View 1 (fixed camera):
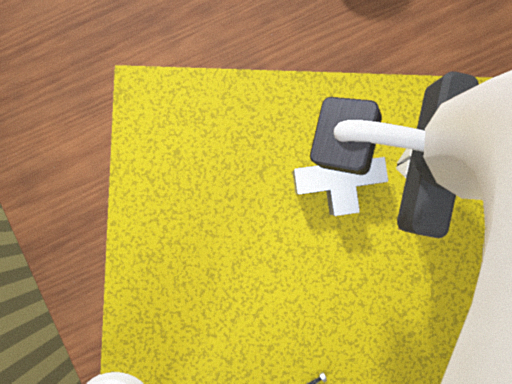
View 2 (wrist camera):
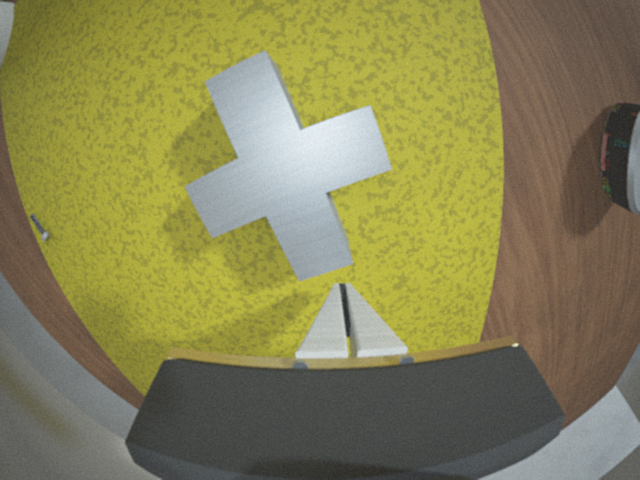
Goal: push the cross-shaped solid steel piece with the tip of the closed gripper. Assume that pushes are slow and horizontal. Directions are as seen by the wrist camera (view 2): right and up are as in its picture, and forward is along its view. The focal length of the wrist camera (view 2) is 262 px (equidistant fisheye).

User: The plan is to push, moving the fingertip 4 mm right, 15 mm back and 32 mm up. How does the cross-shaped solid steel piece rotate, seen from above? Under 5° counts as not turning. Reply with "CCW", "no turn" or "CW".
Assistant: CCW
